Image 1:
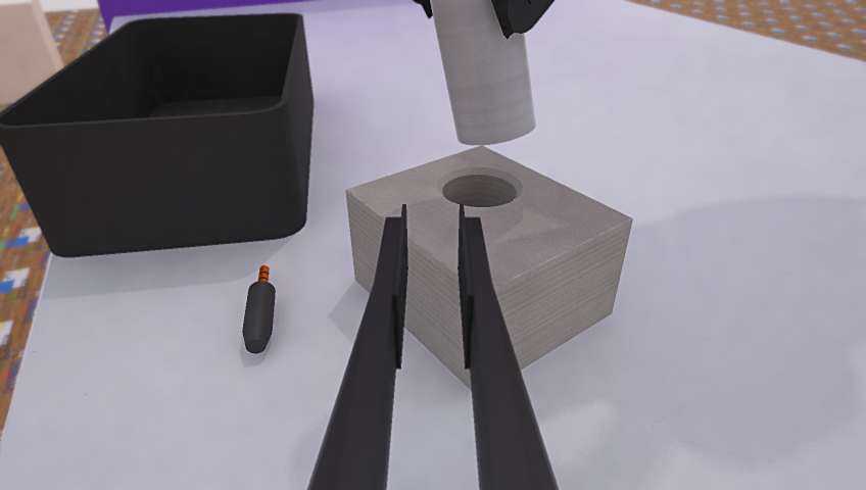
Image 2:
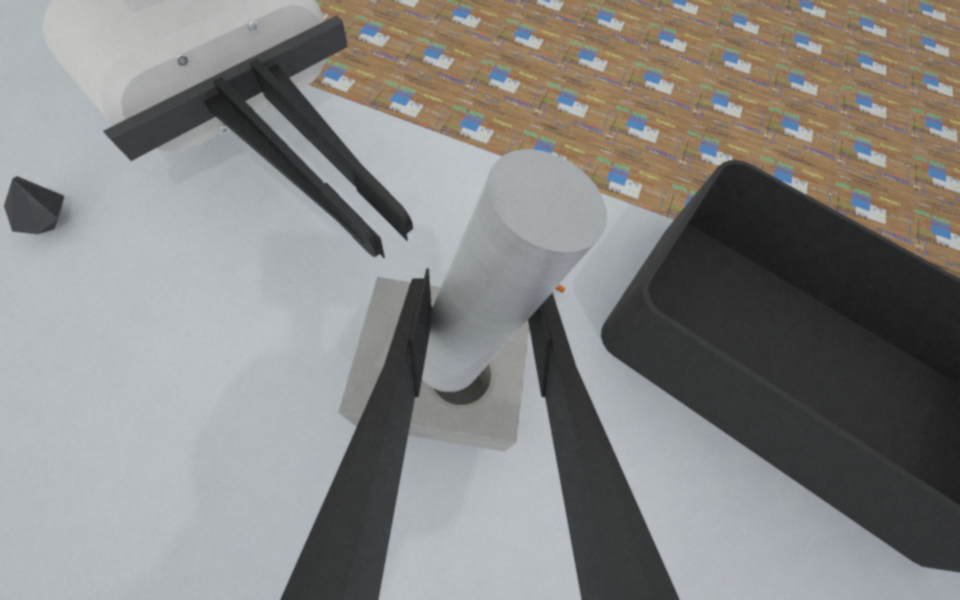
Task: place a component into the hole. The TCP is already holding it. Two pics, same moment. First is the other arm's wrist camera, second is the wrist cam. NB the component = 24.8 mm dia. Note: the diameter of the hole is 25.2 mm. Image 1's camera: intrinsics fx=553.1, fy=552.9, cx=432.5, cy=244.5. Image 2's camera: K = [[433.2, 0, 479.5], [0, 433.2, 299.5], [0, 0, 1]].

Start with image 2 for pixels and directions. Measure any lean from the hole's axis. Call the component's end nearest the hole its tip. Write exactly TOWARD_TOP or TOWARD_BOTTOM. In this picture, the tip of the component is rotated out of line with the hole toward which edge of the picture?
TOWARD_BOTTOM
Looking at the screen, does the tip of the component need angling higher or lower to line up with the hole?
Higher
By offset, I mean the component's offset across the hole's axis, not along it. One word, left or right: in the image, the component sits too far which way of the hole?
left
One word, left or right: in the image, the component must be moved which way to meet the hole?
right
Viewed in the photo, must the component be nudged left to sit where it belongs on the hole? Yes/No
No
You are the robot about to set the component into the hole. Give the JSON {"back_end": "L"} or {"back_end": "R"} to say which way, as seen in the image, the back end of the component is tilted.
{"back_end": "R"}
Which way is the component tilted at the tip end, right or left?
Left
